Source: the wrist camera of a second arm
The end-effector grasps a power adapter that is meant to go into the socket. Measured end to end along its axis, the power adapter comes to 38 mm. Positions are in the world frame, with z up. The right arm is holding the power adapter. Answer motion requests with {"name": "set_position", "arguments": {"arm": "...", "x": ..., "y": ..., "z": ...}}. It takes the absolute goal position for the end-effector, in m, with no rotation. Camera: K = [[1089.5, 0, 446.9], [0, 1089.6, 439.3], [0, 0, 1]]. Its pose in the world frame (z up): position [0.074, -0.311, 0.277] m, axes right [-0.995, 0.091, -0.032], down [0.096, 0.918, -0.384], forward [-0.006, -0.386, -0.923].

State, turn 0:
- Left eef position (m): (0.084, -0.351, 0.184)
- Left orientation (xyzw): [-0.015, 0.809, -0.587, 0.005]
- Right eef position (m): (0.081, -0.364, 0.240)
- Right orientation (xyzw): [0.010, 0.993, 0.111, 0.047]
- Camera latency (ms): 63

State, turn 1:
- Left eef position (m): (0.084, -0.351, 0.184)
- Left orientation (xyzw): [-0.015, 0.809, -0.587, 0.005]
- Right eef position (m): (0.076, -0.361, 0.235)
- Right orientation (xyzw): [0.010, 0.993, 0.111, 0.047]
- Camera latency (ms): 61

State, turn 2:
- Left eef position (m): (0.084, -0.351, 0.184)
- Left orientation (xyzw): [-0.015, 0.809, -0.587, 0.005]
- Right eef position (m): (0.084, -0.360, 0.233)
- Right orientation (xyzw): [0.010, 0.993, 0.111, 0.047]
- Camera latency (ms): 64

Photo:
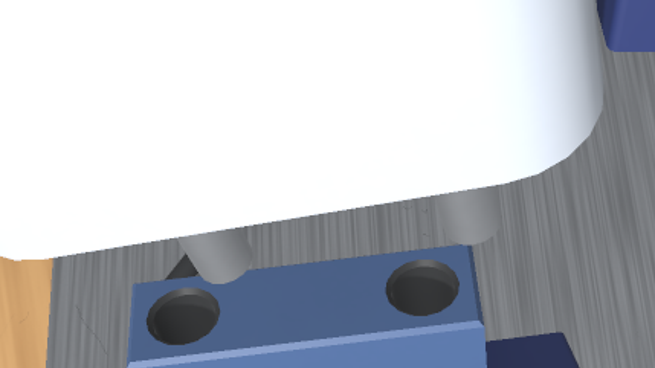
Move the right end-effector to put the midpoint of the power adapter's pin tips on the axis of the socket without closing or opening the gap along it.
{"name": "set_position", "arguments": {"arm": "right", "x": 0.088, "y": -0.360, "z": 0.233}}
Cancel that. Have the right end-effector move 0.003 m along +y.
{"name": "set_position", "arguments": {"arm": "right", "x": 0.084, "y": -0.357, "z": 0.233}}
